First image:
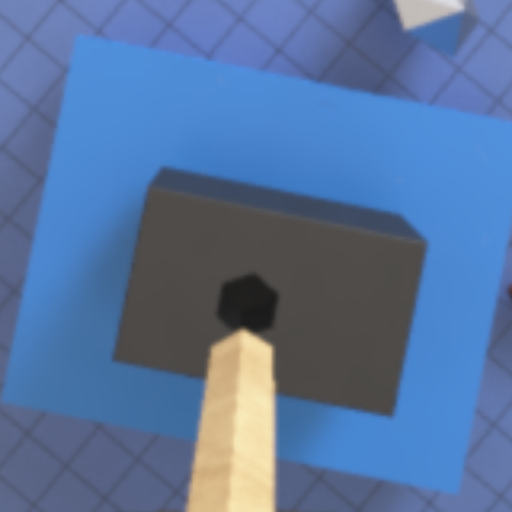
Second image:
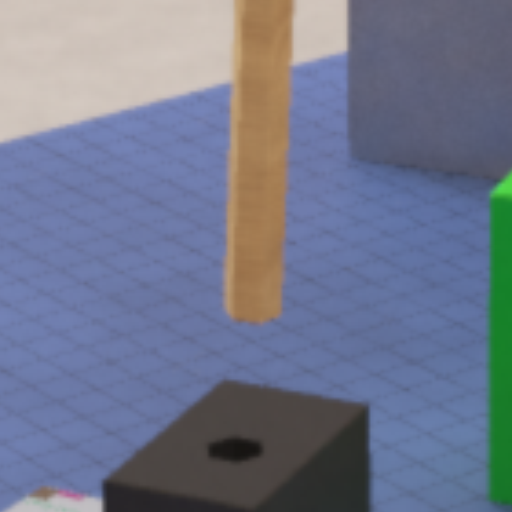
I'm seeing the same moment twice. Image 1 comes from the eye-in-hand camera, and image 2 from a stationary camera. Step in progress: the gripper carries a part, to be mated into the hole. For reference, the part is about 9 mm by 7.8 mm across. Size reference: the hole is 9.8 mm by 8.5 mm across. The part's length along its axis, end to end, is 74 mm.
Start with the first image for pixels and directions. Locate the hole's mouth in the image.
[247, 305]
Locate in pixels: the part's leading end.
[242, 363]
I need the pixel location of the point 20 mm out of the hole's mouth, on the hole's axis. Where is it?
[247, 331]
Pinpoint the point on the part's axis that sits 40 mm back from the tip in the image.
[234, 471]
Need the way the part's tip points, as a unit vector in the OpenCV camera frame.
[0.01, -0.04, 1.00]
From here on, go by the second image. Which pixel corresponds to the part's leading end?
[252, 313]
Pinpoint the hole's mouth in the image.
[235, 449]
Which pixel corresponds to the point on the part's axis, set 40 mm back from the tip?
[261, 67]
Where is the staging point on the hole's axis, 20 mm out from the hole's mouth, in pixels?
[232, 331]
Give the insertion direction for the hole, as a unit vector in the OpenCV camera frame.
[0.03, 0.91, 0.40]
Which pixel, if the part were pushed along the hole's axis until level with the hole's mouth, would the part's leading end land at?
[255, 453]
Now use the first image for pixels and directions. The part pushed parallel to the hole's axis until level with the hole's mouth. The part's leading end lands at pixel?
[242, 329]
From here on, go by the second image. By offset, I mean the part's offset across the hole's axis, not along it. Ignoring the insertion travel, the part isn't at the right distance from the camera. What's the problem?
It's too close to the camera.
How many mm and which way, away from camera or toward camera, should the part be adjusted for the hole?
1.6 mm away from the camera.
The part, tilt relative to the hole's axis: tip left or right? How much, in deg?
Left, 3°
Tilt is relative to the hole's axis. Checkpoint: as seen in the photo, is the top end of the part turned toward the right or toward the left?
right
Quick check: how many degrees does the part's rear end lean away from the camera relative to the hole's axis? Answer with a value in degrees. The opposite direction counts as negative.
-2
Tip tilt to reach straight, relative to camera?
2° toward the camera.
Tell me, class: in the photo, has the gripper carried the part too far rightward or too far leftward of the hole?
It has carried it too far rightward.
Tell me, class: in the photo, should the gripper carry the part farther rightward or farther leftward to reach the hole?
It should carry it farther leftward.
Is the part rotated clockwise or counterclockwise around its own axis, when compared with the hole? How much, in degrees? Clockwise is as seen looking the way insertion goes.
Counterclockwise, 11°
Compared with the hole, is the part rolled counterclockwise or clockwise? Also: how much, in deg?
Counterclockwise, 11°
